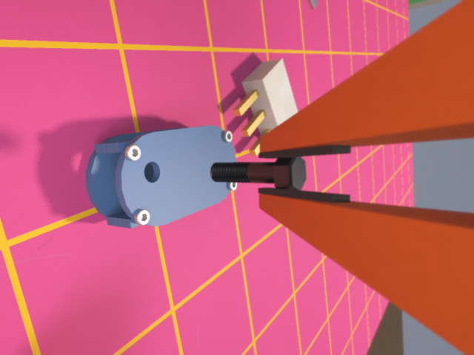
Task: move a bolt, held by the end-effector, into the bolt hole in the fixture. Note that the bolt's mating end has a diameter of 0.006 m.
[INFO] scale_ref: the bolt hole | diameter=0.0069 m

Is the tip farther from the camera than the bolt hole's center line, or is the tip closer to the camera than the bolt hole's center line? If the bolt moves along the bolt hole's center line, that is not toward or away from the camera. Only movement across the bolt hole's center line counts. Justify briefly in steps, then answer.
Tip at (215, 172), bolt hole at (152, 172)
Gap along the axis ≈ 24.4 mm
Pushed straight in, it lands at (157, 171)
Its miss has a component of 5.5 px farther from the camera
Scale that way ≈ 2.29 px/mm
Offset = 5.5 / 2.29 = 2.4 mm
Answer: farther

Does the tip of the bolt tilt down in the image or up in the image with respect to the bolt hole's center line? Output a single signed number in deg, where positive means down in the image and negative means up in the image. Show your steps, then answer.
Tip at (215, 172)
20 mm back along its center line: (276, 172)
If it were straight, that would be at (276, 172)
The difference has a component of 0.0 px up in the image
At about 3.81 px/mm, that's 0.0 / 3.81 = 0.0 mm
Its rear end leans asin(0.0 / 20) = 0° that way
Answer: 0

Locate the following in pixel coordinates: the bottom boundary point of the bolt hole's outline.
(152, 182)

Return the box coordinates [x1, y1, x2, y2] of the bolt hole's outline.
[144, 161, 160, 182]

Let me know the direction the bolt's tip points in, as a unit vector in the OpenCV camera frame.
[-0.82, -0.02, 0.57]

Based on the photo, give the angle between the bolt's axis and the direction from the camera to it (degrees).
52
